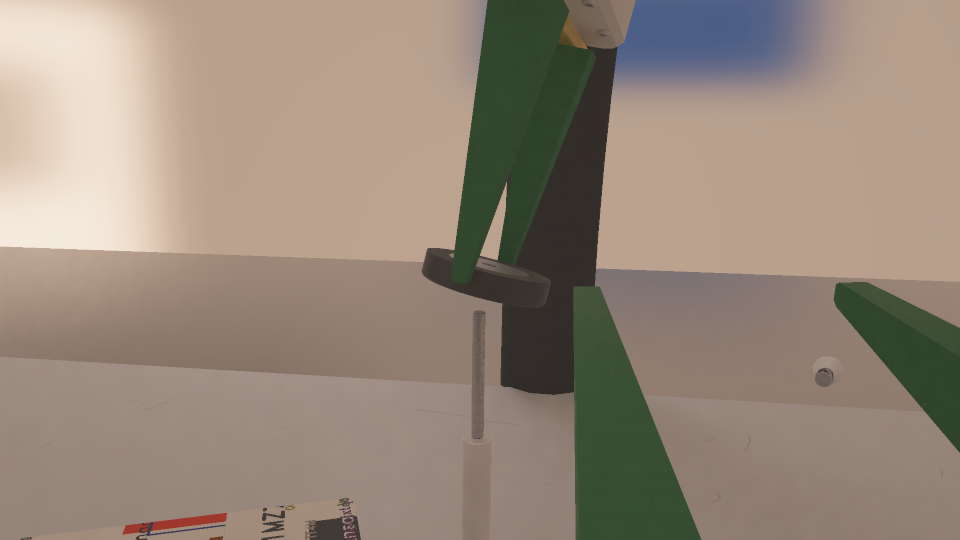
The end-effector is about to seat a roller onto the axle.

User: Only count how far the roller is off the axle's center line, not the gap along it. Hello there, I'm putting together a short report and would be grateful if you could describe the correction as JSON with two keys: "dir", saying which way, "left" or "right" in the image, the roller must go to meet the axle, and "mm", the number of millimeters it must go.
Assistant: {"dir": "left", "mm": 1.3}

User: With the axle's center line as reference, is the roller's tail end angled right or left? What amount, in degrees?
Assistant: right, 14°

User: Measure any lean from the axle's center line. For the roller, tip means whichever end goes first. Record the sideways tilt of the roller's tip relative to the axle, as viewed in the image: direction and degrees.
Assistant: Left, 14°

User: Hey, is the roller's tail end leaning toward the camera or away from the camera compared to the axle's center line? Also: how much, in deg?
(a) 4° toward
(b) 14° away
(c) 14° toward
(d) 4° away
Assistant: d

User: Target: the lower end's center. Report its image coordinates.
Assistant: (482, 288)

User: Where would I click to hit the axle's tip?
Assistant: (479, 311)

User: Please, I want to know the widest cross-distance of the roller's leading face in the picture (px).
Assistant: 127 px

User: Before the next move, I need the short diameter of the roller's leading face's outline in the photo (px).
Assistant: 19 px

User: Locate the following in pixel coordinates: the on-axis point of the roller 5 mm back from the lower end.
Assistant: (486, 275)

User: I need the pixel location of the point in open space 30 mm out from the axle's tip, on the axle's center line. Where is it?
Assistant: (480, 232)

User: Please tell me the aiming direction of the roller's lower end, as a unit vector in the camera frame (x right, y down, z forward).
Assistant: [-0.25, 0.96, 0.11]

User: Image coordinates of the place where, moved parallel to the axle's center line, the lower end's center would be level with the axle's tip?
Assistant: (482, 312)

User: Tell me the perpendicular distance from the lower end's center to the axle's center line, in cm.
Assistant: 0.16 cm
